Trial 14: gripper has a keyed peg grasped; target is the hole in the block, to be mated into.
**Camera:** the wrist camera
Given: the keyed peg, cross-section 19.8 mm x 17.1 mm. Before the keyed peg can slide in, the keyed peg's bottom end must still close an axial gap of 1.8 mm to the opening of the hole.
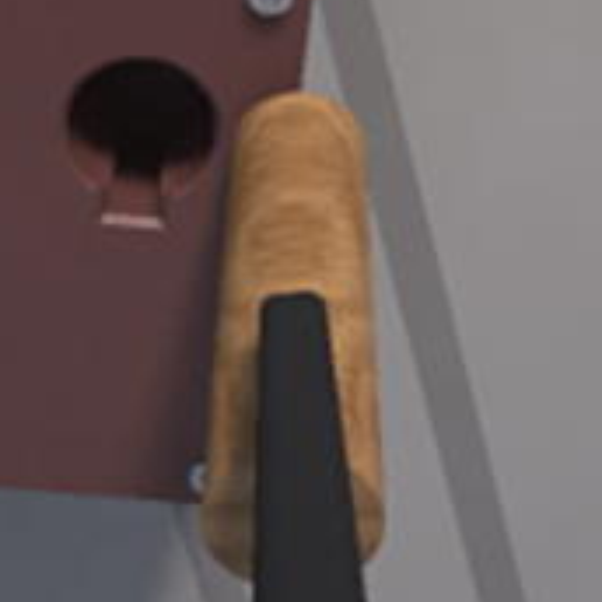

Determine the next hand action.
Swing the keyed peg's tail end 2.1 degrees to the right and 8.2 degrees nearer to the camera, pivoting on its tip. Roll it 9.7 degrees clockwise, as seen from its tail end. Move the keyed peg 20.5 mm to the left and 1.0 mm nearer to the camera. Then push it straight in.
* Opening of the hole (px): x=140, y=132
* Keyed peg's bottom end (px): x=299, y=150
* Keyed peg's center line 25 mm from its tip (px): x=297, y=268
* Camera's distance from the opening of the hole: 20.5 cm
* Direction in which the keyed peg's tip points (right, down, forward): [0.01, -0.42, 0.91]
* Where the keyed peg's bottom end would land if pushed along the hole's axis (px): x=298, y=144
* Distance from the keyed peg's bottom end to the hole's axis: 20.5 mm
